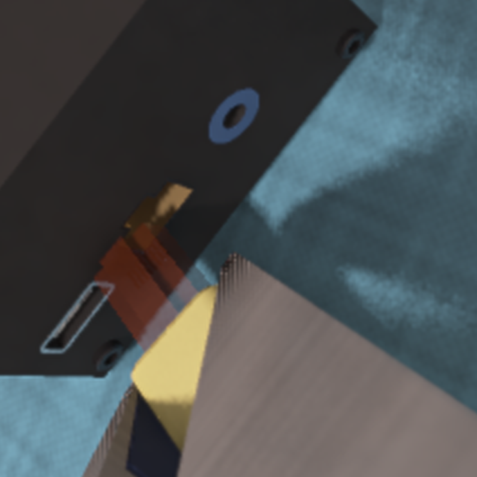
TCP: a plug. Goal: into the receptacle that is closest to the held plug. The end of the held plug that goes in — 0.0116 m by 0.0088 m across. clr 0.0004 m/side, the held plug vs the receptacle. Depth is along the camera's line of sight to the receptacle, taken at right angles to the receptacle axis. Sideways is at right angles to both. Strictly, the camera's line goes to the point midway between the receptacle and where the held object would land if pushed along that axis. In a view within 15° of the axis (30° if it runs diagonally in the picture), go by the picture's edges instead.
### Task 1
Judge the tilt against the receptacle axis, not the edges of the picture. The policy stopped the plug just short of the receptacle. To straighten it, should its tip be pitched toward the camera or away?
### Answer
Its tip should be pitched away from the camera.
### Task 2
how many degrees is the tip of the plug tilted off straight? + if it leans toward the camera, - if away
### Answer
+5°
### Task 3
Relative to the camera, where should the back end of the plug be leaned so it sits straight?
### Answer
Toward the camera
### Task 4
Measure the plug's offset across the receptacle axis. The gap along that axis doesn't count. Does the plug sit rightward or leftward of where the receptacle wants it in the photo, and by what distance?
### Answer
Leftward, 6.4 mm
